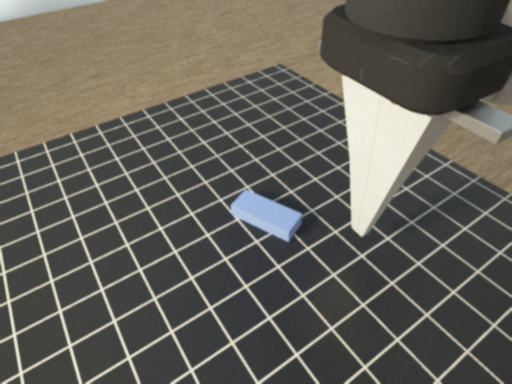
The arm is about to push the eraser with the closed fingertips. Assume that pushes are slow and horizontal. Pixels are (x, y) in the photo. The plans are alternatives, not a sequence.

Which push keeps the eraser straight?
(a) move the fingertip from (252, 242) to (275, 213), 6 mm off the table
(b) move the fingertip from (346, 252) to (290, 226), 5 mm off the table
(b)

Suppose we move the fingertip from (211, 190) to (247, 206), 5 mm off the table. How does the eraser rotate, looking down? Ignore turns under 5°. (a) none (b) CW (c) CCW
a

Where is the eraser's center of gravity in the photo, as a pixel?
(265, 214)
